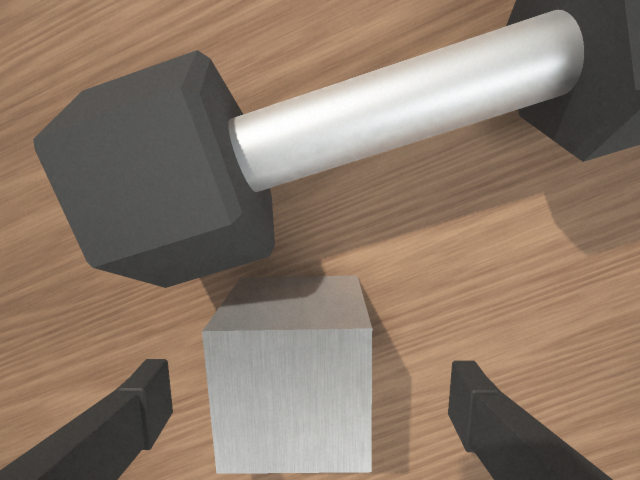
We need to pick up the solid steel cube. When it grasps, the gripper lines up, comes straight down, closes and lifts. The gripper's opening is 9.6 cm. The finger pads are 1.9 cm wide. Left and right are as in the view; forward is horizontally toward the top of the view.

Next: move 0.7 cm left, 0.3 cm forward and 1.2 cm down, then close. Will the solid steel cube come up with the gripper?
Yes

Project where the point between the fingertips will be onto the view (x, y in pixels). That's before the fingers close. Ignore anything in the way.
(292, 359)

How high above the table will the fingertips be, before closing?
2.6 cm
